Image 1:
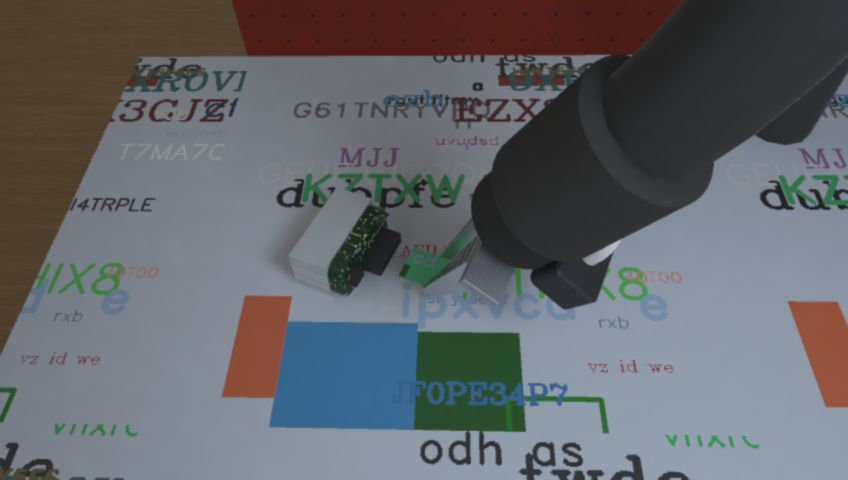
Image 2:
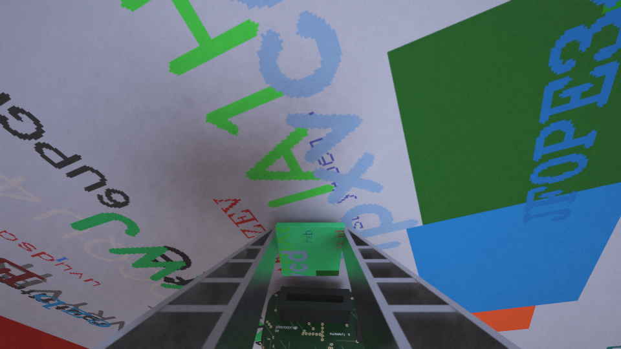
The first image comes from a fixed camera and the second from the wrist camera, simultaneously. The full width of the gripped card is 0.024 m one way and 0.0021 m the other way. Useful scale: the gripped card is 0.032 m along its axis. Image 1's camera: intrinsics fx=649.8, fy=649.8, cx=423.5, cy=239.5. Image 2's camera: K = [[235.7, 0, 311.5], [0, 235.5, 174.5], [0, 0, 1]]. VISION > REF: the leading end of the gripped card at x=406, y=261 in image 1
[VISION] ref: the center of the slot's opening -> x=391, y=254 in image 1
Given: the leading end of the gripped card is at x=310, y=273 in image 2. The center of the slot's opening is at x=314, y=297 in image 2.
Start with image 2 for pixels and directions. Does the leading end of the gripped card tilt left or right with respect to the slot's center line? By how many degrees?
0 deg
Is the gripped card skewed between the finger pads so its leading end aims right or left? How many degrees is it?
0 deg
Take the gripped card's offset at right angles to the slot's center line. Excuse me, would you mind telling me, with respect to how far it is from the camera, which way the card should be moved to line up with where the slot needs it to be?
Nearer the camera
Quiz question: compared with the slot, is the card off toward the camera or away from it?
Away from it
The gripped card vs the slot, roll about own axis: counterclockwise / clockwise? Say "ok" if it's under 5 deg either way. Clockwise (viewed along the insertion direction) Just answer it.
ok
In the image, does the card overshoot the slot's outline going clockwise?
No.
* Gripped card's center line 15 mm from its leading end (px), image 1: x=427, y=269
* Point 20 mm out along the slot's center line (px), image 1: x=418, y=264
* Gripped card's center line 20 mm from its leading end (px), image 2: x=310, y=245
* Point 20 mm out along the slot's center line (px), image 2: x=315, y=273
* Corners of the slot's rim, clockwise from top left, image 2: x=286, y=293, x=343, y=295, x=343, y=302, x=285, y=300
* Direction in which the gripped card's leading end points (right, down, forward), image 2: [0.00, 0.79, 0.61]
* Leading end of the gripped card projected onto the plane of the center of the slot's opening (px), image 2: x=310, y=285
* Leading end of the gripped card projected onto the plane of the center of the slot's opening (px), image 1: x=393, y=256
